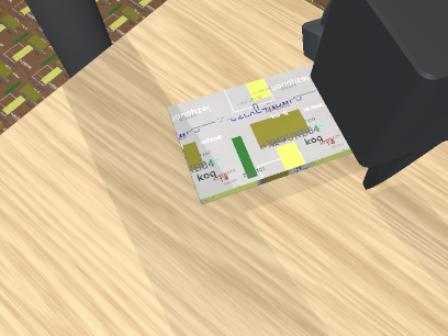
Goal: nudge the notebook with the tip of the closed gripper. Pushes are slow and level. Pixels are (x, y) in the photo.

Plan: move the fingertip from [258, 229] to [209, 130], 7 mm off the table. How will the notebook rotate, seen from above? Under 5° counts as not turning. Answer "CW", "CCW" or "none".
CW
